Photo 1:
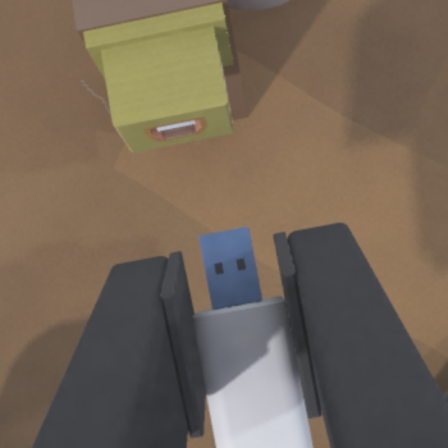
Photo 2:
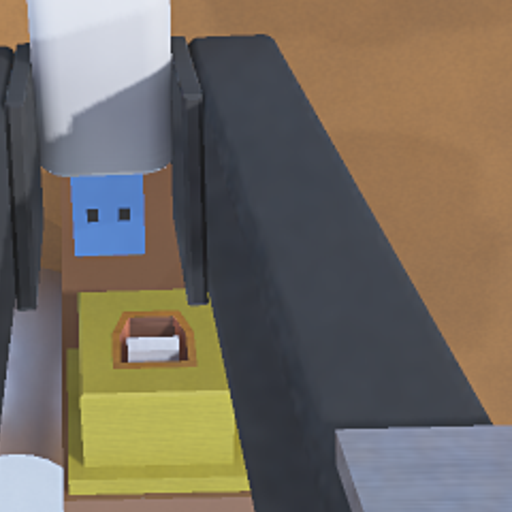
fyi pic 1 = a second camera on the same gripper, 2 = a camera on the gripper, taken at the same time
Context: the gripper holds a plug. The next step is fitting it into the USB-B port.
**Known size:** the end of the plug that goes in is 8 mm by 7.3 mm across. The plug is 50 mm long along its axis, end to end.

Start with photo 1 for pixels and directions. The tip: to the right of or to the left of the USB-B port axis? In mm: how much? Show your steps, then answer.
Tip at (224, 231), USB-B port at (176, 130)
Gap along the axis ≈ 18.5 mm
Pushed straight in, it lands at (204, 122)
Its miss has a component of 28.8 px to the right
Scale that way ≈ 6.06 px/mm
Offset = 28.8 / 6.06 = 4.8 mm
So: 4.8 mm right

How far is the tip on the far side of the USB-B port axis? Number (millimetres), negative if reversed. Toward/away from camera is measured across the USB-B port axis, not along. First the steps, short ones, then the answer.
Photo 1: tip at (224, 231), USB-B port at (176, 130)
Photo 2: tip at (109, 238), USB-B port at (153, 339)
Let g be the gap along the axis, d the offset away from photo 1's camera, and s the offset to the right in photo 1
s ≈ 4.7 mm
In photo 1 it looks 17.3 mm out along the axis: 0.96 g + 0.28 d = 17.3
In photo 2 it looks 11.5 mm out along the axis: 0.68 g + 0.73 d + 0.01 s = 11.5
Solving: g = 18.5 mm, d = -1.5 mm
So: -1.5

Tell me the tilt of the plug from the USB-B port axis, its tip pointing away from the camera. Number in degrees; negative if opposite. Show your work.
If it were straight, the plug would be seen about 80° from end-on
It's seen about 88° from end-on
Its rear end leans 88 - 80 = 8° further from the camera, so its tip points nearer to the camera
So: -8
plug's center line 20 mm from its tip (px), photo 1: (247, 353)
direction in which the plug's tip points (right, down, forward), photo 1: [-0.18, -0.98, 0.03]
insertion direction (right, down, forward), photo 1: [-0.16, -0.97, 0.18]
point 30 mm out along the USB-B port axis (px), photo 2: (148, 152)
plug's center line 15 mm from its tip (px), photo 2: (104, 126)
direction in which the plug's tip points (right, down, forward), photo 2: [0.07, 0.89, 0.45]
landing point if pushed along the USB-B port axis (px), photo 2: (114, 349)

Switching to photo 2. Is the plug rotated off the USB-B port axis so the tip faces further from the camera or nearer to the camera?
nearer
